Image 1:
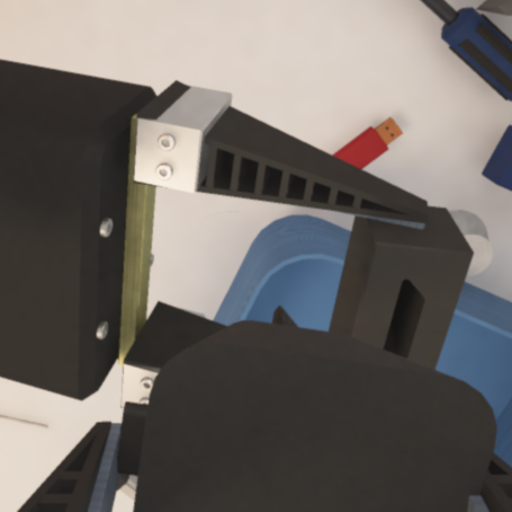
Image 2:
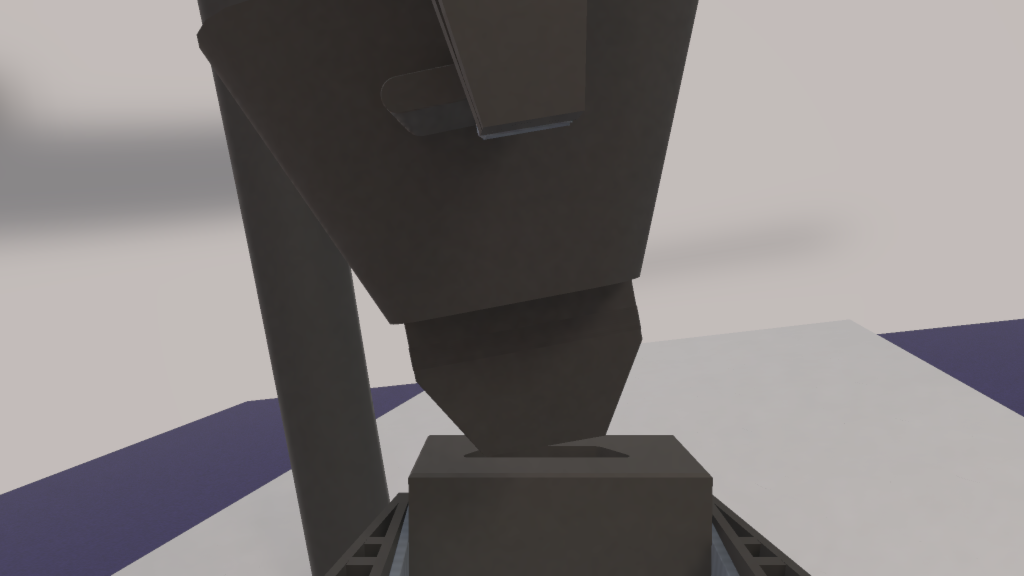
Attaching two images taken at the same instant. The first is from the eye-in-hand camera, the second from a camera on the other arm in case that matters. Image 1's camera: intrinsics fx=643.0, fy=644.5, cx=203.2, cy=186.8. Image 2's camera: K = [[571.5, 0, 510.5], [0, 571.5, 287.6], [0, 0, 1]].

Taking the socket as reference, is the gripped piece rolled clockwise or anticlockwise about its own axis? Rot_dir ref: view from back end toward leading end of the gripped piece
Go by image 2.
Clockwise
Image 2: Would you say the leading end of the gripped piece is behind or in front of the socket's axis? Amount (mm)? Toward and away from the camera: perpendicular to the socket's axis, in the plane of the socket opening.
34.1 mm in front
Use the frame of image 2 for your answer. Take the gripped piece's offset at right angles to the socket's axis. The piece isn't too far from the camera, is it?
No, it isn't.
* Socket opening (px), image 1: (401, 333)
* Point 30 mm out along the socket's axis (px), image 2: (546, 303)
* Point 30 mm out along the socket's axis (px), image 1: (432, 422)
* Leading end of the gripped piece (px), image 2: (544, 442)
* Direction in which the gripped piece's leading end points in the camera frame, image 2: [0.19, 0.98, 0.05]
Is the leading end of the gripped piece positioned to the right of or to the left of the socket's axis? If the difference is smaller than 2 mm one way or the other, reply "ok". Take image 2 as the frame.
ok
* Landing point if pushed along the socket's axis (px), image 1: (271, 311)
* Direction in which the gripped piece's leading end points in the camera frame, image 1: [0.03, -0.26, 0.97]
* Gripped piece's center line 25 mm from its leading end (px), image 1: (283, 405)
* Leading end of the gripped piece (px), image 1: (274, 344)
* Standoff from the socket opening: 12.8 mm
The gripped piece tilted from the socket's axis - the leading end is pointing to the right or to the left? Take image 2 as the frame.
Right
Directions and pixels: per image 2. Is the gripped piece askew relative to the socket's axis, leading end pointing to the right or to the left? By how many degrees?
11 degrees right
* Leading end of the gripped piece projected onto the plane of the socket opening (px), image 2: (544, 530)
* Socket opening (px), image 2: (545, 451)
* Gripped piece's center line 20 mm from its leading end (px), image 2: (518, 304)
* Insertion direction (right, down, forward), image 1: [0.05, -0.44, 0.90]
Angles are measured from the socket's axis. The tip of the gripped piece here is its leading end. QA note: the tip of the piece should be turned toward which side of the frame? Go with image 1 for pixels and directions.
Right
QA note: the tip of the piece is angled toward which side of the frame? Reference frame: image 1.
Left
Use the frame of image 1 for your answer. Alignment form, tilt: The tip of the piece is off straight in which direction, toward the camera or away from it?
The tip is off straight by 10° away from the camera.
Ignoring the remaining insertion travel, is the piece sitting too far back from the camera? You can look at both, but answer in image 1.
No.
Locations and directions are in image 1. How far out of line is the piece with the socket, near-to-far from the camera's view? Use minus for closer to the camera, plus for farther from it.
-14.0 mm
